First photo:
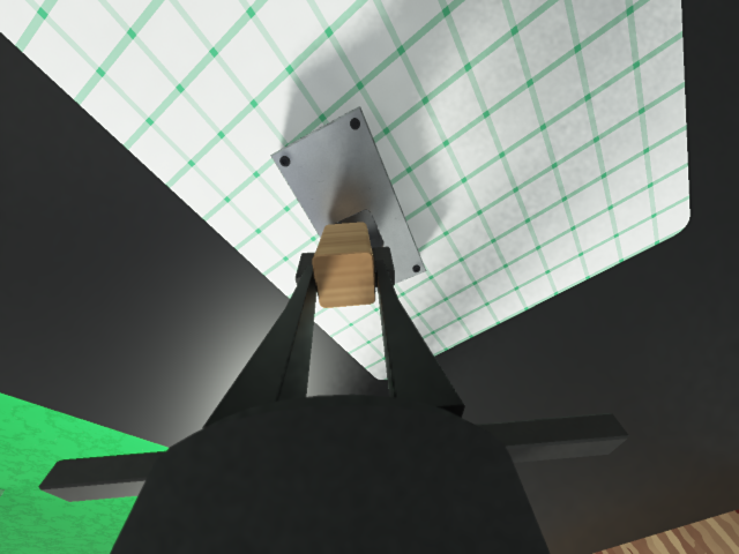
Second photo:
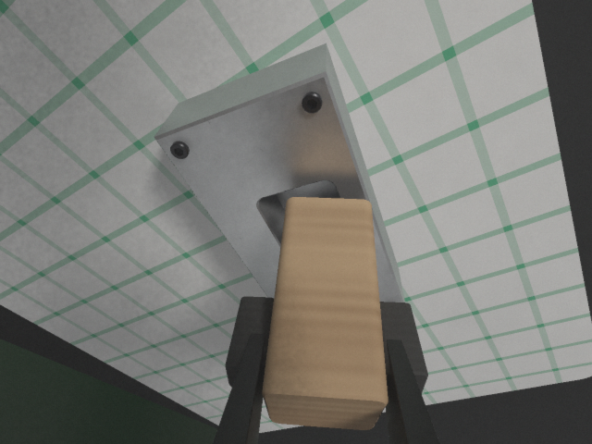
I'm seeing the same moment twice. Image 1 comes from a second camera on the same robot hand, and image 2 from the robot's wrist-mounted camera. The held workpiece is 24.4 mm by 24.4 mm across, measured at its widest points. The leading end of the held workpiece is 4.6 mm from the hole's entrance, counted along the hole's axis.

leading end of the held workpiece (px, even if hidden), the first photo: [347, 244]
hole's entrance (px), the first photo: [358, 236]
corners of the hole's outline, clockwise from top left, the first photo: [329, 227], [368, 208], [385, 245], [348, 261]
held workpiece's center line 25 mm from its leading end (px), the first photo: [346, 258]
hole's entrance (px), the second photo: [306, 220]
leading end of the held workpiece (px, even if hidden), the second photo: [327, 225]
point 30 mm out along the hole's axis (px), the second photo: [301, 295]
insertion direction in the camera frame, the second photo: [0.07, -0.67, 0.74]
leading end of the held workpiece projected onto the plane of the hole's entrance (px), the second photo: [327, 215]
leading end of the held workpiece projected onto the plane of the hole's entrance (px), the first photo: [347, 240]
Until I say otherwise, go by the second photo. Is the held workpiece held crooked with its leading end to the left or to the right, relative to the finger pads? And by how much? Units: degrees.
1.0° right
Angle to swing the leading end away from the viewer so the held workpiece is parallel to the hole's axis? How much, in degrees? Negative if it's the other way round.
7.2
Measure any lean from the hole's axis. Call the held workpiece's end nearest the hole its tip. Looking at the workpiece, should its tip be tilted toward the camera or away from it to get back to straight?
away
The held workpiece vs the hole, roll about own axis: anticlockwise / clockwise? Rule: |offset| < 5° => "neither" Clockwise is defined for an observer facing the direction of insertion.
clockwise
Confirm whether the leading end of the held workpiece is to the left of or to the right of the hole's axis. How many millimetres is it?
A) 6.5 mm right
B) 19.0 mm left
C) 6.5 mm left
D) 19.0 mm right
A
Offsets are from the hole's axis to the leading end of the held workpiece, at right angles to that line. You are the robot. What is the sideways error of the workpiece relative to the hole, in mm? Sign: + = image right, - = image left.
+6.5 mm
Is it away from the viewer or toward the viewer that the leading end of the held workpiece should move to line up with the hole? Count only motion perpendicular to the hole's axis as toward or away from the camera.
away
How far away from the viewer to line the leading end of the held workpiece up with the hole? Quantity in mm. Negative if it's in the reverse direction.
2.3
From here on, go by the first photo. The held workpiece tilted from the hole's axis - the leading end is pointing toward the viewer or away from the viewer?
away
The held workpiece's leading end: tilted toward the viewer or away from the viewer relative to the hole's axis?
away
